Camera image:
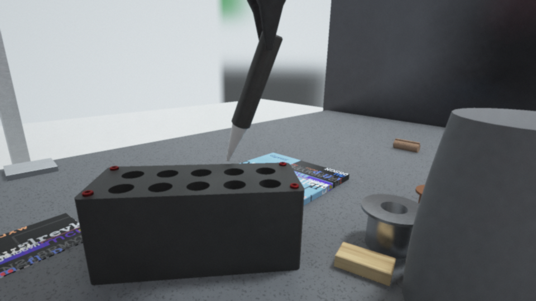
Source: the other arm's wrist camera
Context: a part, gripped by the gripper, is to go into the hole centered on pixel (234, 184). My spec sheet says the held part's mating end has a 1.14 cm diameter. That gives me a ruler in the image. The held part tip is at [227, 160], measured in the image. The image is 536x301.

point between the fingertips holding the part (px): [266, 50]
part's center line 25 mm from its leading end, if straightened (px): [226, 127]
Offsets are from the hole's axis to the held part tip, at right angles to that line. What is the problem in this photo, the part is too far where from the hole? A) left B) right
A
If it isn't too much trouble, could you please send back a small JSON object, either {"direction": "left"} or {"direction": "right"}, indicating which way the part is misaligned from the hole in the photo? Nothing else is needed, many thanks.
{"direction": "left"}
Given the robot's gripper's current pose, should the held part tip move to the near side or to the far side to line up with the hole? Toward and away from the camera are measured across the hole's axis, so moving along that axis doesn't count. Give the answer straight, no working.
near side
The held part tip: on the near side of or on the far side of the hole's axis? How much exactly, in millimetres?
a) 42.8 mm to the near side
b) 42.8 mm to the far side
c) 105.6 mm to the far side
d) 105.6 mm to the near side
b
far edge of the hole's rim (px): [234, 180]
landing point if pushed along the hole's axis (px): [227, 161]
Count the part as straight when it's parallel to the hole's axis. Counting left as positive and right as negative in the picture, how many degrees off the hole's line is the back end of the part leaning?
-19°
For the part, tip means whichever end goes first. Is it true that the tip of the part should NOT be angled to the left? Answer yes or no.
yes
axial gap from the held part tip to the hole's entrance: 0.5 mm
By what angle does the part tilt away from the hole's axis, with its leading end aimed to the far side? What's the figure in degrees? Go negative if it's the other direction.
+8
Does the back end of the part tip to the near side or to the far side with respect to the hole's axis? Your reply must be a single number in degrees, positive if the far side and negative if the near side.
-8
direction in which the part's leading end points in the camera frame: [-0.36, 0.87, 0.35]
